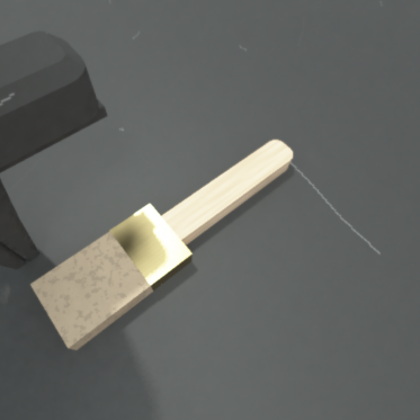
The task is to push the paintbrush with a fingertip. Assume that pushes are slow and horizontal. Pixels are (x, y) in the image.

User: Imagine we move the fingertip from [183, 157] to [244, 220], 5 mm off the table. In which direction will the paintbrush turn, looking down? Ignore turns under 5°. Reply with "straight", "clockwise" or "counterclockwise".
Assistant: clockwise
